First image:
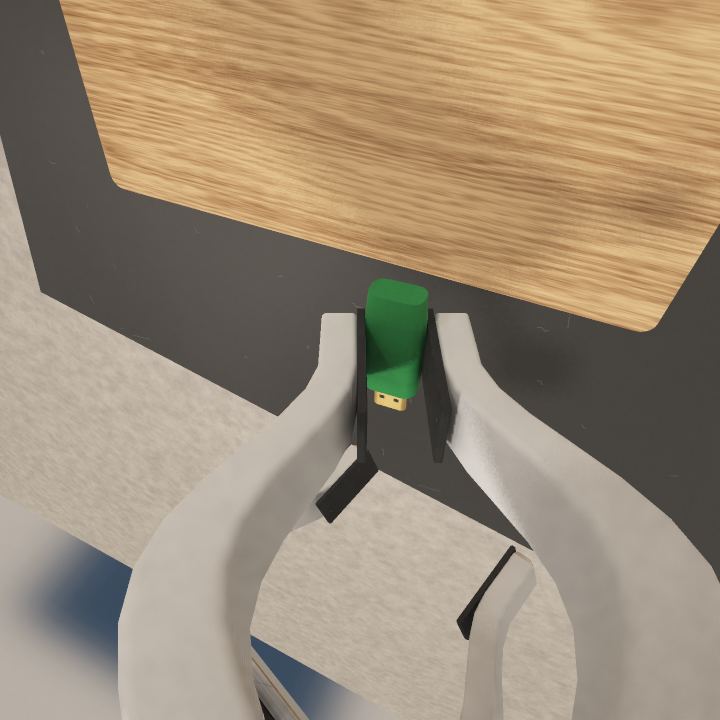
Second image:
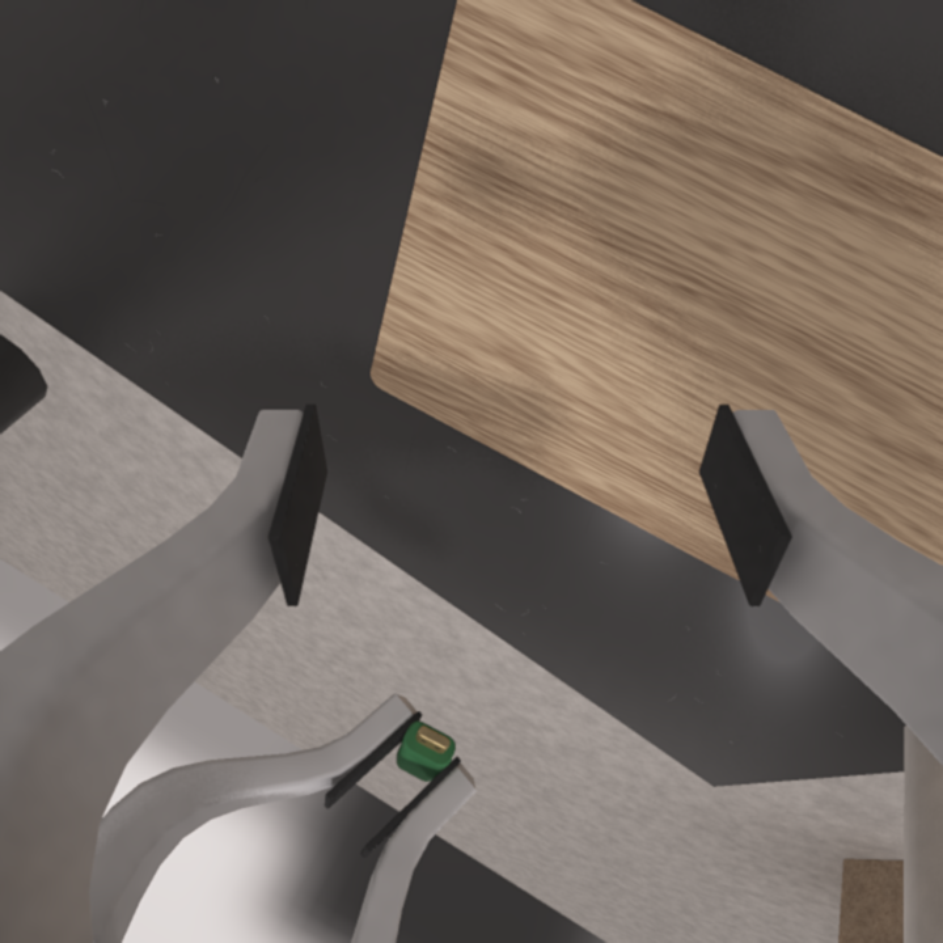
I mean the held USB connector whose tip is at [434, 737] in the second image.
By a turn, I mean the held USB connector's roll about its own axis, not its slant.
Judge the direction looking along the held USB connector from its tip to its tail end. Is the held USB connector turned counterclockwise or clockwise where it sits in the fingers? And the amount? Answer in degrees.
Counterclockwise, 22°
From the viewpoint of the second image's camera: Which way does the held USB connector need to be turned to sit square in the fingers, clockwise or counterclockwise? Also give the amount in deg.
Clockwise, 22°
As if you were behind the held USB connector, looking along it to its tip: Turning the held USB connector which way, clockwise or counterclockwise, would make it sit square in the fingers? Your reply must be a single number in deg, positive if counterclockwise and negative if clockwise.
22
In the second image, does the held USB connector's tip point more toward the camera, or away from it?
Toward
